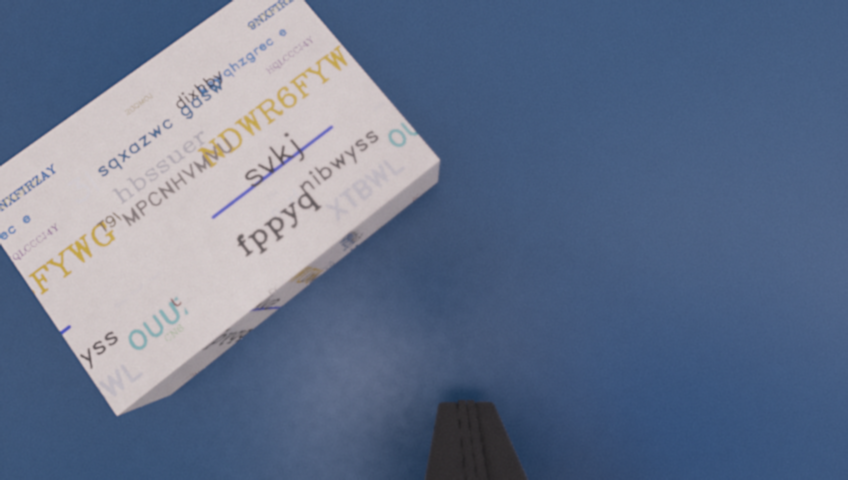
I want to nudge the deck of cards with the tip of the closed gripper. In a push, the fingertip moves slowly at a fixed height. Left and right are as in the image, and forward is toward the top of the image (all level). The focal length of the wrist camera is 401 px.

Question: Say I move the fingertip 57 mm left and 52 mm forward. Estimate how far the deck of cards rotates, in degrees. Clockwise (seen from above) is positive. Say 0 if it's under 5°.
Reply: 0

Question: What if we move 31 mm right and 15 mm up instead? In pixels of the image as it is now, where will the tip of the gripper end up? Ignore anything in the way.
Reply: (610, 434)

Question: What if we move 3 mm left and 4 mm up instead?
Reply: (456, 418)
